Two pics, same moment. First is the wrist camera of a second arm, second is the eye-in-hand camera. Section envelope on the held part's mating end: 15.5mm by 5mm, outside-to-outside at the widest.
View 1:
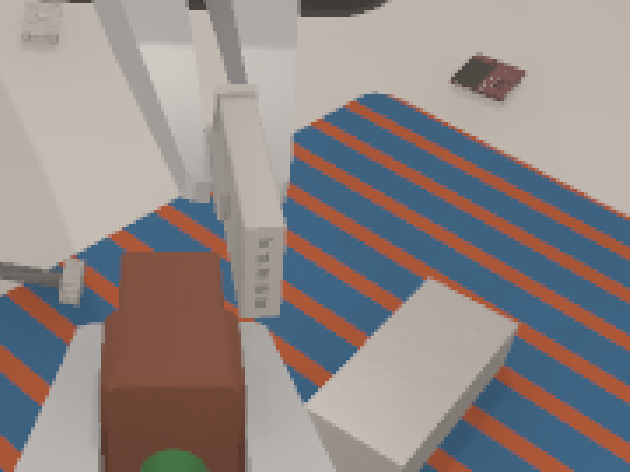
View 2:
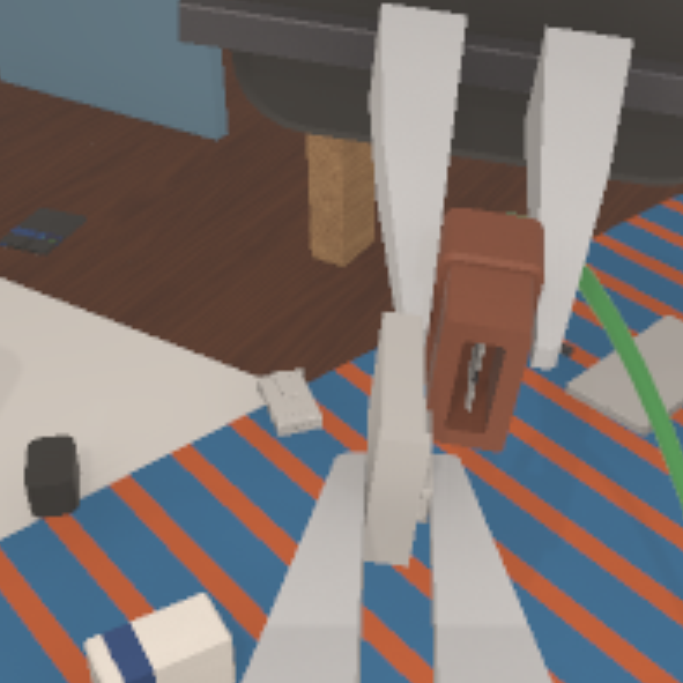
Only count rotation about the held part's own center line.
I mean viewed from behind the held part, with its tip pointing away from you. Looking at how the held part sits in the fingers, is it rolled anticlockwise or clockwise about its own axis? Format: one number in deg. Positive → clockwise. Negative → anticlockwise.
8
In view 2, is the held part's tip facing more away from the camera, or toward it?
Away
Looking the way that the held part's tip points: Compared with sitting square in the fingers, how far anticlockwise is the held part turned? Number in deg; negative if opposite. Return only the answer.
-8
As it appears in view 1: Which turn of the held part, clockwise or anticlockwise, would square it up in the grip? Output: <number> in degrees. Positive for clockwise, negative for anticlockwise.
8
